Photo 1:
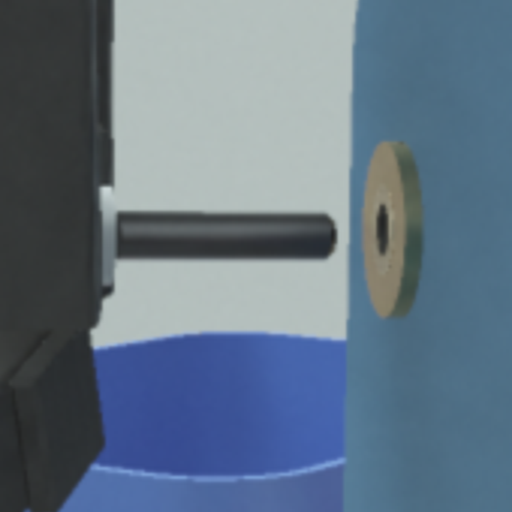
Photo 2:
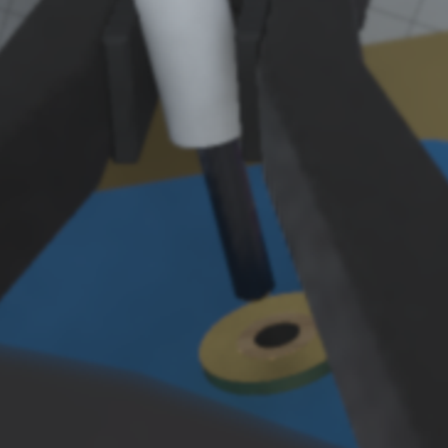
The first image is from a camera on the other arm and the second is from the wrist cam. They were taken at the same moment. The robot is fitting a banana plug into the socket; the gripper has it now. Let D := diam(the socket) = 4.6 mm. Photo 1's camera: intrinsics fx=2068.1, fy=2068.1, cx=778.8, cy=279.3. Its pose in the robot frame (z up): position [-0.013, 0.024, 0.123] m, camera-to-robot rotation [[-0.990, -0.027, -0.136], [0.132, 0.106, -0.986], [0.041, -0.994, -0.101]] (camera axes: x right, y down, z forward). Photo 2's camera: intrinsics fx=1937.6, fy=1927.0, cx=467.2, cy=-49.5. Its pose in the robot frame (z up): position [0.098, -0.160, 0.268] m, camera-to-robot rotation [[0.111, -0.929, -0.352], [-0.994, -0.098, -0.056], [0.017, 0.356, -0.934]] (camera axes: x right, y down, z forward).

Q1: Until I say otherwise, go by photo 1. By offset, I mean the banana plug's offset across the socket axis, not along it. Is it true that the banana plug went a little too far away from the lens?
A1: No
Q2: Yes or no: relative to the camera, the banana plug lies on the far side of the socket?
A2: No
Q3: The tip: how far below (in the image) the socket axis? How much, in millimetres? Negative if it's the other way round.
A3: 0.6
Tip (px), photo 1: (333, 236)
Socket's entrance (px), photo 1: (383, 229)
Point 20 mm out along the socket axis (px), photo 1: (141, 228)
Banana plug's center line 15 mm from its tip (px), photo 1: (149, 235)
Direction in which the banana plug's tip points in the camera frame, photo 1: [0.91, 0.00, 0.41]
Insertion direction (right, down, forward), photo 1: [0.91, 0.00, 0.41]
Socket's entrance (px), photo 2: (277, 335)
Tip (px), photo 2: (256, 294)
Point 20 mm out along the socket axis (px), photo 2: (230, 150)
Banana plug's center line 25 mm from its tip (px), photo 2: (196, 57)
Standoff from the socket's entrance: 4.5 mm
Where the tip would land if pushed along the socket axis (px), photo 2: (266, 334)
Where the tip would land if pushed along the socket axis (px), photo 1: (385, 236)
